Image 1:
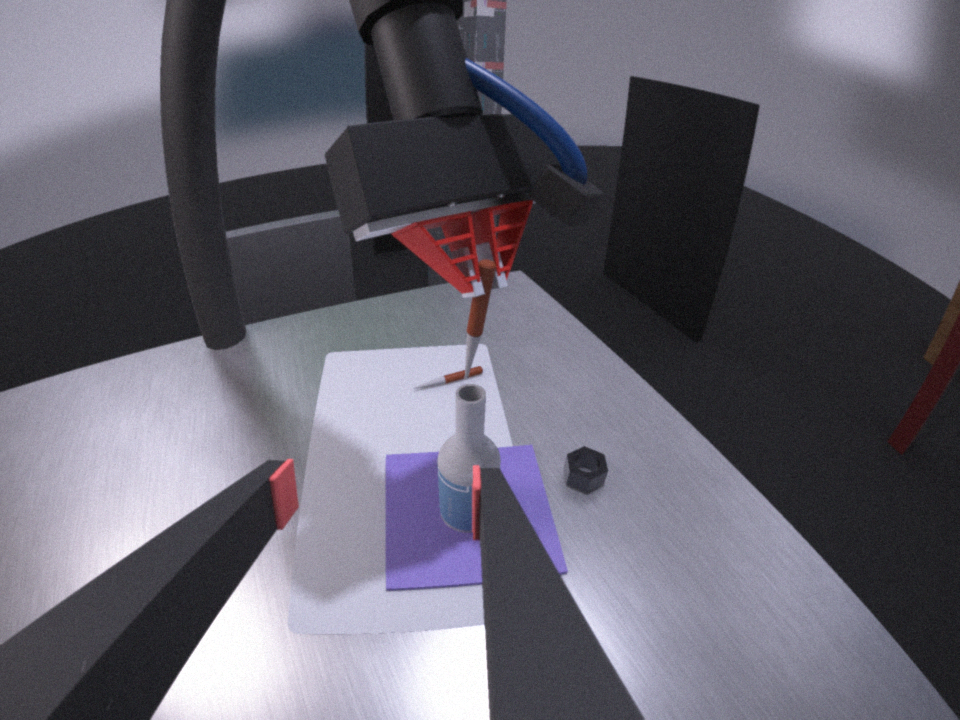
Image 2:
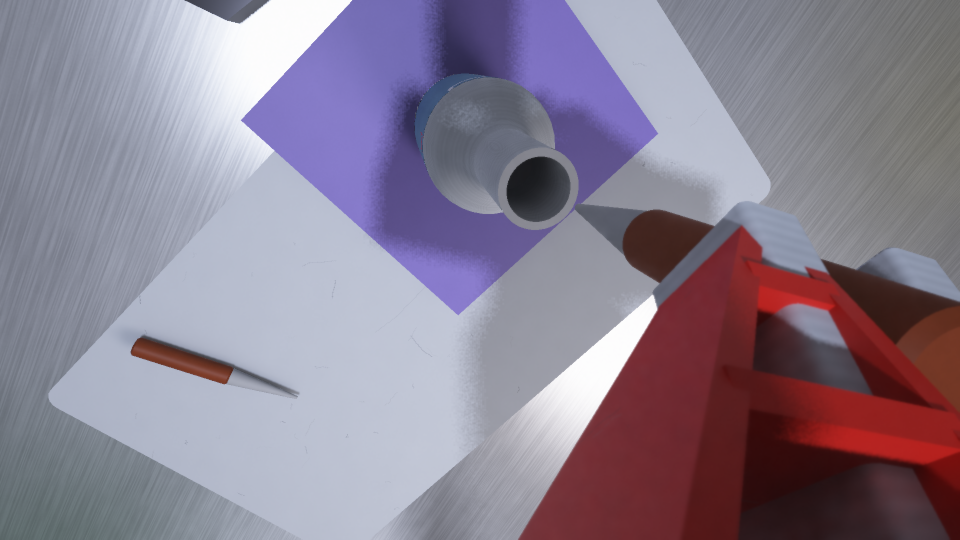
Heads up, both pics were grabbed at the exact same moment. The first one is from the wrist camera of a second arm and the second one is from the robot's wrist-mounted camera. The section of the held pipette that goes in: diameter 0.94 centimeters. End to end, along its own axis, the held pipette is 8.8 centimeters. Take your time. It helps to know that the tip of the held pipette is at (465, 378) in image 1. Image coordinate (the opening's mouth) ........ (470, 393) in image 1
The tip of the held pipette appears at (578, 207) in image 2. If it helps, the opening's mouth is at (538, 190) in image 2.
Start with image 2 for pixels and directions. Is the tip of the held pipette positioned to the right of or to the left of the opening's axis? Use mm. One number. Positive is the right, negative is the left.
+5.2
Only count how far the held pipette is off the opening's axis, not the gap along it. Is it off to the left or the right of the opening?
right
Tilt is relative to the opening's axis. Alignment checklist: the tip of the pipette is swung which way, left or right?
right
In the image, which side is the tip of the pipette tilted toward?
Right
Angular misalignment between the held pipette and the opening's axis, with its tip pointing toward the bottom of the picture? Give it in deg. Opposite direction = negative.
+7
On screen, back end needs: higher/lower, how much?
Lower, 7°
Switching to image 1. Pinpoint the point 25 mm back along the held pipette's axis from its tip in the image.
(471, 349)
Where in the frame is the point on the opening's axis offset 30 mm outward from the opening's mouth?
(471, 359)
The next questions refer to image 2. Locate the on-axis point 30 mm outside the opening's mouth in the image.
(577, 222)
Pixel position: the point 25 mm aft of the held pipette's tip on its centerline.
(619, 225)
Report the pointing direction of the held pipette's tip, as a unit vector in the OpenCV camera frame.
[-0.13, -0.27, 0.95]
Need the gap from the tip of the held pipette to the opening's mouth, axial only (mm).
16.1 mm
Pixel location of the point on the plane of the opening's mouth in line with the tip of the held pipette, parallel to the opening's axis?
(557, 191)
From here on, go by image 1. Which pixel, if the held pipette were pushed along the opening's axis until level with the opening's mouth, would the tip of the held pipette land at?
(465, 396)
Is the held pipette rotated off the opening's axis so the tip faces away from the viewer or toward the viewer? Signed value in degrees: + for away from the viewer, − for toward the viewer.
+2
